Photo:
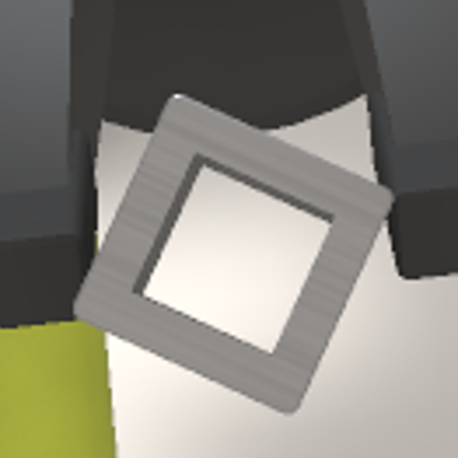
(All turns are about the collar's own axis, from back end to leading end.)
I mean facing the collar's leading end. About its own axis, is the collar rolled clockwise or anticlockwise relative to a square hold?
Clockwise
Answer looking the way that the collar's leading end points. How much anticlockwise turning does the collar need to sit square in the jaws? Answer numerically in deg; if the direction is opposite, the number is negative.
-32
